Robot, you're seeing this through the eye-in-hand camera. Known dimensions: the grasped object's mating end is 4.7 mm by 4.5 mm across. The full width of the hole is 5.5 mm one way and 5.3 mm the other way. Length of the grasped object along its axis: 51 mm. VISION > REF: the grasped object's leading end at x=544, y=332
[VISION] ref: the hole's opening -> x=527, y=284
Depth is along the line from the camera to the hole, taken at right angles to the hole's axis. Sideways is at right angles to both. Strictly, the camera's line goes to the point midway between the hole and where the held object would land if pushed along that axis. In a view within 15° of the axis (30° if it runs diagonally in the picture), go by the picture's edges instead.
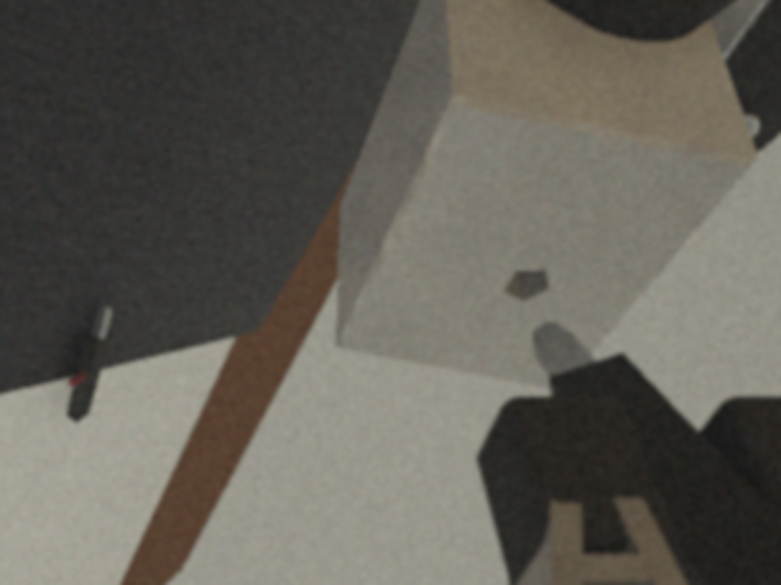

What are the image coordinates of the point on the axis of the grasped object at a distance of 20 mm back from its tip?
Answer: x=617, y=420
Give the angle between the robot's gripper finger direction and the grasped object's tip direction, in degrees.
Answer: 18
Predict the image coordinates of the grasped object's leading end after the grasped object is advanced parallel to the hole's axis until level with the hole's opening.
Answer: x=536, y=277
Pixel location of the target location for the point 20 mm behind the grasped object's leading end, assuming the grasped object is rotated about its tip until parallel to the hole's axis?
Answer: x=562, y=470
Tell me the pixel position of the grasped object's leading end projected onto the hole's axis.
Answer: x=534, y=339
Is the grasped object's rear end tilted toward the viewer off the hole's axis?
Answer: Yes
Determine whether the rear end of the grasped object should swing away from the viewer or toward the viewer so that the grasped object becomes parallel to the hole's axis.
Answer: Away
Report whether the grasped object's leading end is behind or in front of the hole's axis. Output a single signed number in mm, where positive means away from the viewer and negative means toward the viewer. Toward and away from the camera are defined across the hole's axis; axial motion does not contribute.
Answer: -0.8
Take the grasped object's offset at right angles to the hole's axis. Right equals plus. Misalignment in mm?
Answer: 1.2 mm
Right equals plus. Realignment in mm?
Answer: -1.2 mm
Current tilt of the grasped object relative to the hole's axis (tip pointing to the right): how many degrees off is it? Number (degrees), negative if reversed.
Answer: -16
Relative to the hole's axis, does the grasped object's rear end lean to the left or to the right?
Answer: Right
